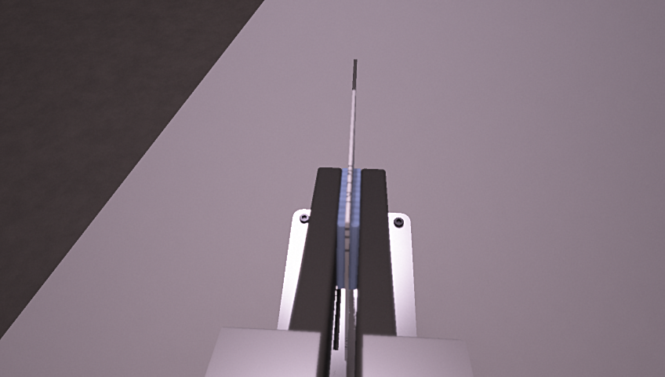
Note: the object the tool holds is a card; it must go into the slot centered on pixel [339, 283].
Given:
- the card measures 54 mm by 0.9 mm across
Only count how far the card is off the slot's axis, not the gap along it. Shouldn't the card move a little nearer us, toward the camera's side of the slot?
No

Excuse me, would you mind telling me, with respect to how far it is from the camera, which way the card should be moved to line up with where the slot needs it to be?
Farther from the camera

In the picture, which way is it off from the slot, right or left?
right

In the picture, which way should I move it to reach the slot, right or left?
left
